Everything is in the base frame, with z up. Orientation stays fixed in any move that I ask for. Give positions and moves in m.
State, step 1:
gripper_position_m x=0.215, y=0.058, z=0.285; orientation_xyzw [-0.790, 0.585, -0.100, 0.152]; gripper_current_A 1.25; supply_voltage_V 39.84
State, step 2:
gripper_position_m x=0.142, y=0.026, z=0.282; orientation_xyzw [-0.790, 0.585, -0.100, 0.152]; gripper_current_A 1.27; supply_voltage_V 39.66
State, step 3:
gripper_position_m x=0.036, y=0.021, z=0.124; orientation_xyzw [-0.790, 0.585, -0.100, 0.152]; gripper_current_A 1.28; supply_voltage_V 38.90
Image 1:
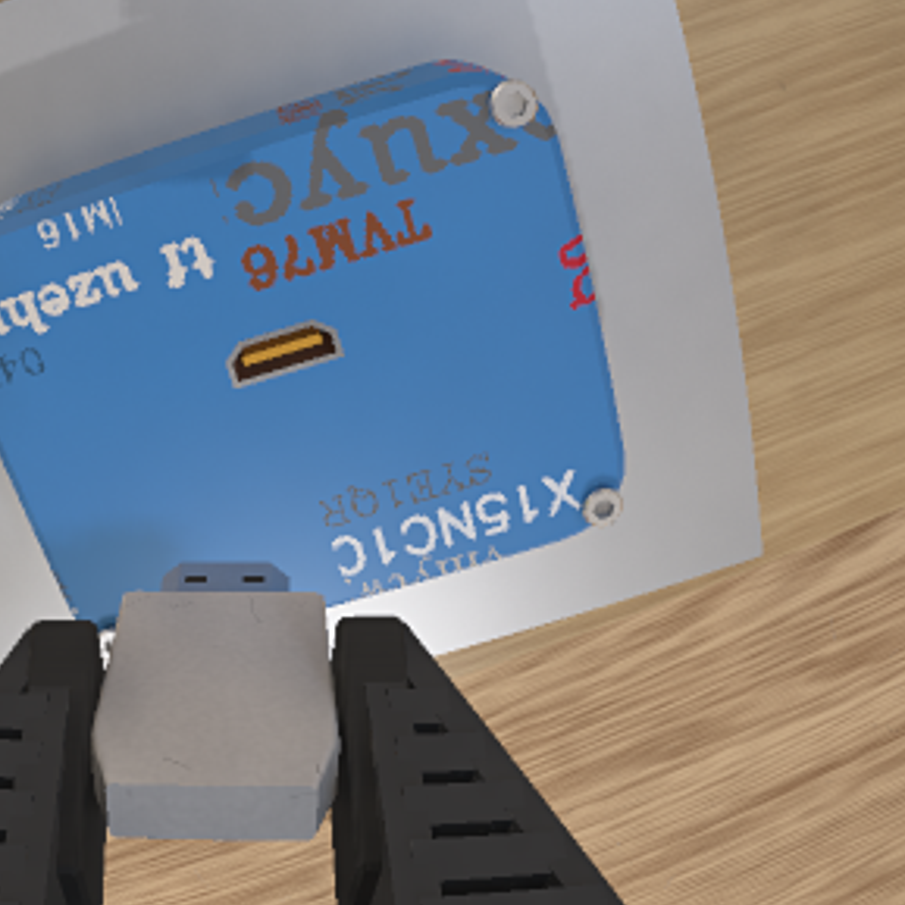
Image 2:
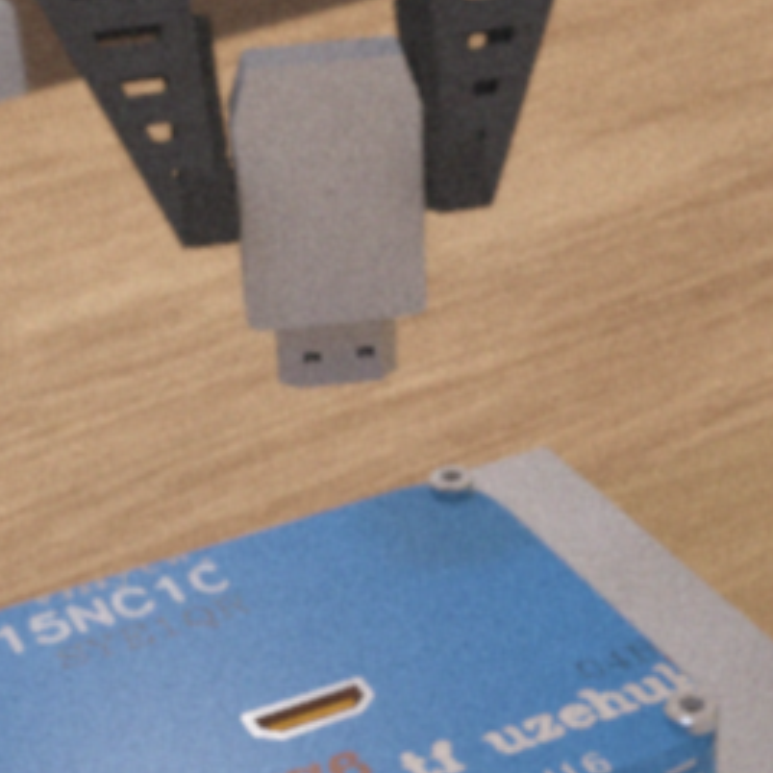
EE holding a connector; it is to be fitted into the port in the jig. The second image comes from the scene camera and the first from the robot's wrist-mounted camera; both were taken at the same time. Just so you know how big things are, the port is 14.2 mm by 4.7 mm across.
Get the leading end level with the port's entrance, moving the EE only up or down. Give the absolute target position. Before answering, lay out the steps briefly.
Now at x=0.036, y=0.021, z=0.124
Move by x=0.000, y=0.000, z=-0.038
x: 0.036 + 0.000 = 0.036
y: 0.021 + 0.000 = 0.021
z: 0.124 - 0.038 = 0.086
Final answer: x=0.036, y=0.021, z=0.086
